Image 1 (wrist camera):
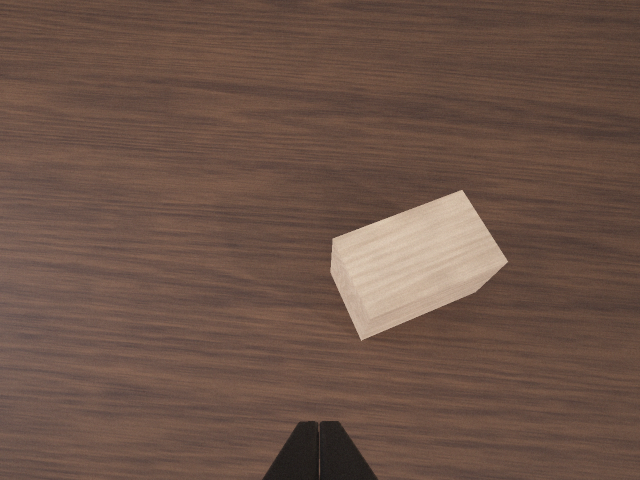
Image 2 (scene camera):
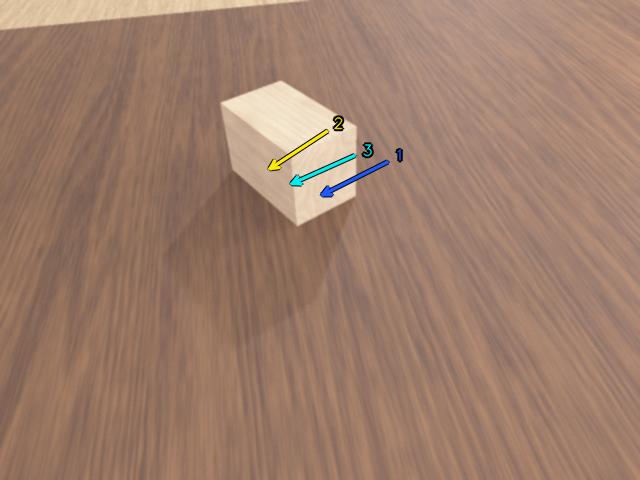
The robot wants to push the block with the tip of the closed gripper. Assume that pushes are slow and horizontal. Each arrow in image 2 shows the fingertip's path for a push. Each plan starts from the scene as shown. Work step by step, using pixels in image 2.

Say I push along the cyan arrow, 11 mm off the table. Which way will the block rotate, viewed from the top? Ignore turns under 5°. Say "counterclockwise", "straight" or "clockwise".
Center of mass: [288, 149]
Path: [354, 155] to [292, 183]
Looking along the push, its line passes 15 mm left of the center of mass.
Pushing on the left turns it clockwise.
Answer: clockwise

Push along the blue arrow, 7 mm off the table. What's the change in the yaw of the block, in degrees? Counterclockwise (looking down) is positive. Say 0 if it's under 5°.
Center of mass: [288, 149]
Path: [387, 162] to [322, 194]
Looking along the push, its line passes 37 mm left of the center of mass.
Pushing on the left turns it clockwise.
Answer: -21
